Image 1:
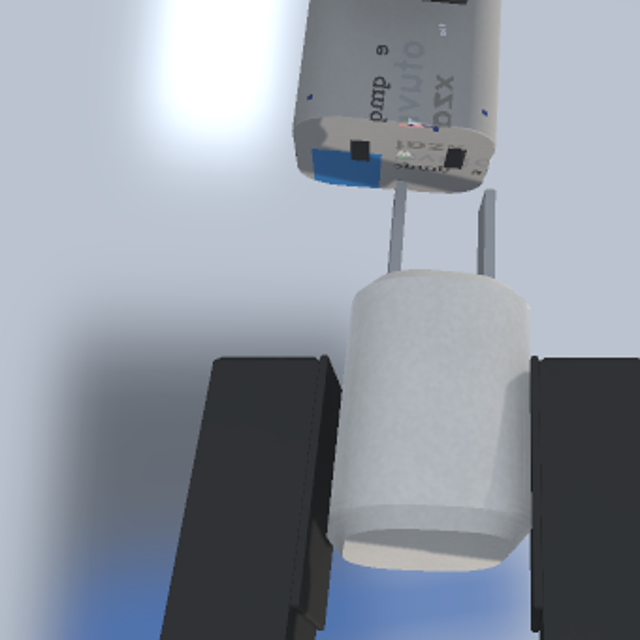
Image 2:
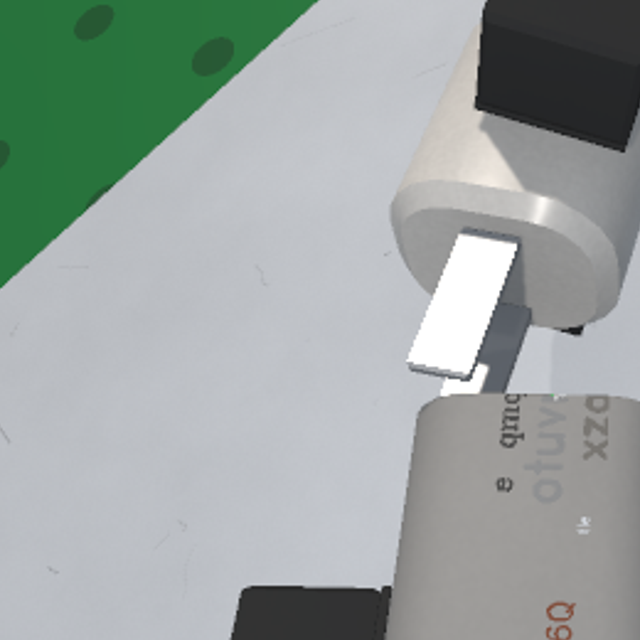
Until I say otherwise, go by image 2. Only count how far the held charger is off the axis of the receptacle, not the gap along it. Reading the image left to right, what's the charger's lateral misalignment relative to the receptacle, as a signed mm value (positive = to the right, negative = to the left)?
-12.3 mm
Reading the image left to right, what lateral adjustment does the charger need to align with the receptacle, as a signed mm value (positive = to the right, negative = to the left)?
+12.3 mm
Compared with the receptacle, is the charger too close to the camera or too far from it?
Too close
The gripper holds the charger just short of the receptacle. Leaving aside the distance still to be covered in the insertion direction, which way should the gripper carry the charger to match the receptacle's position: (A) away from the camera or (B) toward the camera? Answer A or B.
A
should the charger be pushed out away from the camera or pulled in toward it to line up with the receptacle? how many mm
pushed out away from the camera, 4.5 mm
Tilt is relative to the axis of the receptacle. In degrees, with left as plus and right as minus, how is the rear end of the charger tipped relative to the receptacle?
-12°
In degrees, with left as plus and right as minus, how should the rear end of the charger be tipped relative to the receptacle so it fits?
+12°
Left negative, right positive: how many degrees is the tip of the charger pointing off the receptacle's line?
-12°
